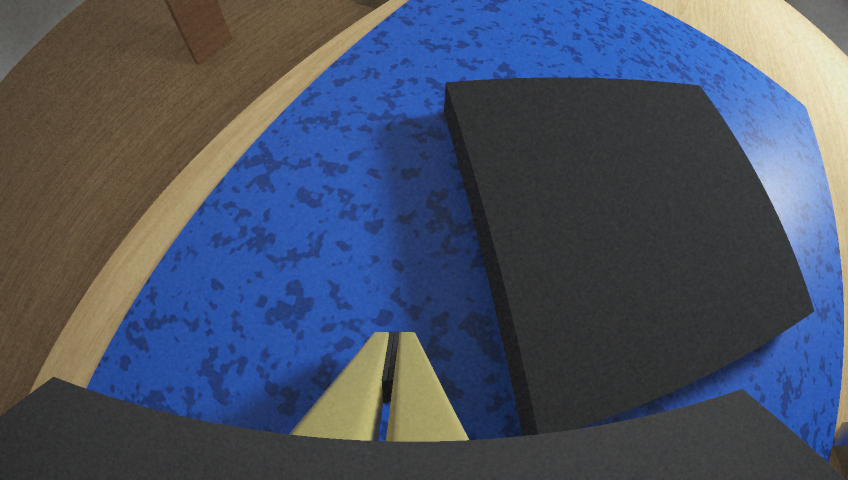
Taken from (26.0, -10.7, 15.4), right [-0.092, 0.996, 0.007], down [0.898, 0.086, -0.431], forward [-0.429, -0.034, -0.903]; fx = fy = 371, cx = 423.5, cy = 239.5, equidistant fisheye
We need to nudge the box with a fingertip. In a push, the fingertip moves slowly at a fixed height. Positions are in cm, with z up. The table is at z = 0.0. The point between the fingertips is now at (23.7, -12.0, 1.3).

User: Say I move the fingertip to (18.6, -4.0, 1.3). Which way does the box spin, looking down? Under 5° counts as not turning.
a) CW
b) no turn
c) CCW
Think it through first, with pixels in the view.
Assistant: The push goes from (394, 341) to (585, 241).
In the view, it goes mostly right.
The center of mass is at (654, 208).
The push's line passes through the center of mass.
Pushing right, through the center of mass, slides it with almost no turn.
Answer: b
